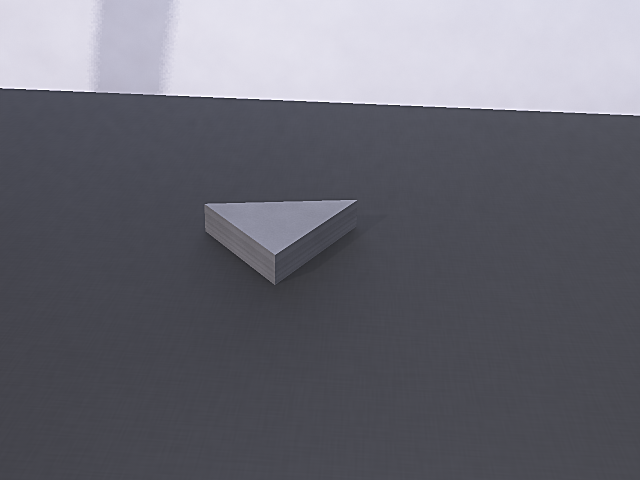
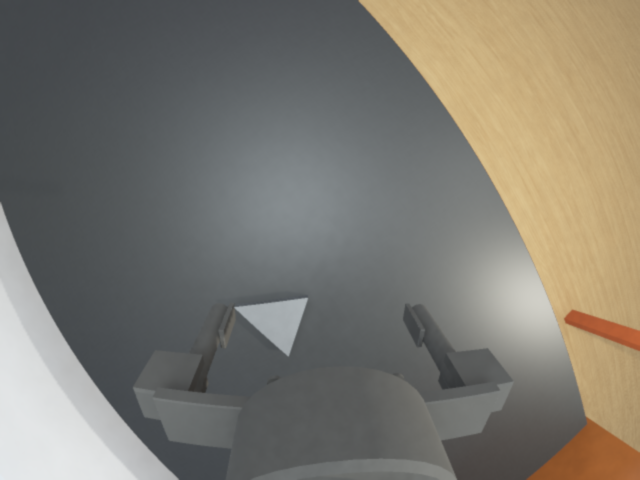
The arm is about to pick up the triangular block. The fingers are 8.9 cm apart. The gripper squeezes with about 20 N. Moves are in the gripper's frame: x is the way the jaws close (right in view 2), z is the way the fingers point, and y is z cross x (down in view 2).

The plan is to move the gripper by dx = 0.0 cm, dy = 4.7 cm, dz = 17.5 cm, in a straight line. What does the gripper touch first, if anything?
The table

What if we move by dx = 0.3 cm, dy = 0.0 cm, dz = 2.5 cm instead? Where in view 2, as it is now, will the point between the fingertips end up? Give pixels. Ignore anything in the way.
[324, 291]

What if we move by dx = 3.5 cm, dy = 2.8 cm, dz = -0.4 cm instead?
[382, 359]

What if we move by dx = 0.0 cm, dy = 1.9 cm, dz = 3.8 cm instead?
[316, 308]

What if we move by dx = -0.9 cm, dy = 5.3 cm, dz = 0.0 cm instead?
[302, 387]

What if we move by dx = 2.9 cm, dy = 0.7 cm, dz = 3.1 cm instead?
[364, 297]

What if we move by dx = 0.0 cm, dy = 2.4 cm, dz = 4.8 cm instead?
[316, 308]

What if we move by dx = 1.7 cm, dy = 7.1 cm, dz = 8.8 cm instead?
[333, 333]

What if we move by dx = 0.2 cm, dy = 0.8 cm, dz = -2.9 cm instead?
[327, 360]
